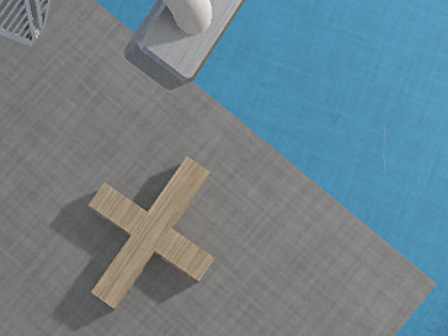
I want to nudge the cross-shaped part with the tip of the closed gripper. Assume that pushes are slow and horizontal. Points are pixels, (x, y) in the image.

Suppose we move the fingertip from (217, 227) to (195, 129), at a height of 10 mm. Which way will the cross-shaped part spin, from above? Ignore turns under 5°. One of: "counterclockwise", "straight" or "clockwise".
counterclockwise
